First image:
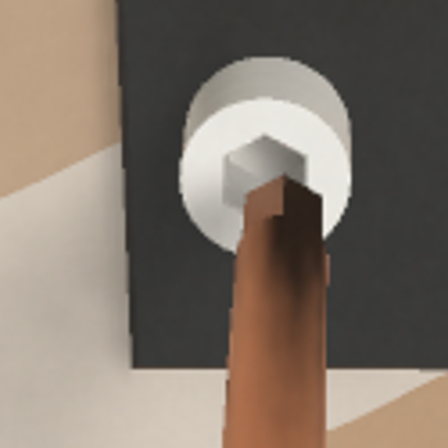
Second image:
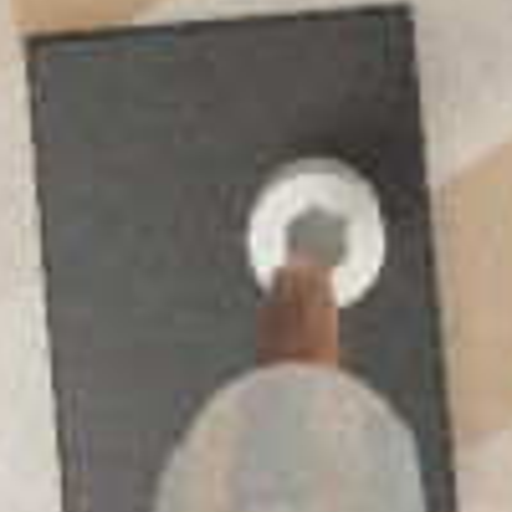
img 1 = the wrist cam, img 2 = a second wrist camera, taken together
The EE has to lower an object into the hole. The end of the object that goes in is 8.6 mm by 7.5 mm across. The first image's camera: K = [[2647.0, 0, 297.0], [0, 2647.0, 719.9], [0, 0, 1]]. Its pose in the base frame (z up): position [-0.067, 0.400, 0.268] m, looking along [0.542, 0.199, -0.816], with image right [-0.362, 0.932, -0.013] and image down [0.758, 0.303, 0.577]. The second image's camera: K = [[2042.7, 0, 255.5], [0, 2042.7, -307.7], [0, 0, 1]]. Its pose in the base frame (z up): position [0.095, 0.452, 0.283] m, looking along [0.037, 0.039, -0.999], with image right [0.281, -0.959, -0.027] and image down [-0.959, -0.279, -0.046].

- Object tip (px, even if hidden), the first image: [283, 212]
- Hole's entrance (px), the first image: [265, 180]
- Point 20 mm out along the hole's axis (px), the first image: [260, 265]
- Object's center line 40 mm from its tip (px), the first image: [275, 410]
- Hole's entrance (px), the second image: [316, 242]
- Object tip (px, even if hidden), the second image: [301, 286]
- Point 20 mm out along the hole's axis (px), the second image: [316, 279]
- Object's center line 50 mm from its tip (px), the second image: [299, 409]
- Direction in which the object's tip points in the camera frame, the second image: [0.03, 0.05, 1.00]
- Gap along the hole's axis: 13.0 mm
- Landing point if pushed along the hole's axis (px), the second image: [301, 261]
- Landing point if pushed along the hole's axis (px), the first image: [285, 158]

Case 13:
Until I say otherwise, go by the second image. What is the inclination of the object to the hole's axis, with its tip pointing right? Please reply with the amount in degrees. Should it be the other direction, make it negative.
0

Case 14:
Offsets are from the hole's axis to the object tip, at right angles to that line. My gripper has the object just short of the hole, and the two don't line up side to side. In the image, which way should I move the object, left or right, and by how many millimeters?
Right, 1.9 mm

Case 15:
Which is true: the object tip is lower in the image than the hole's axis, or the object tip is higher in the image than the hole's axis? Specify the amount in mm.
Lower, 2.5 mm
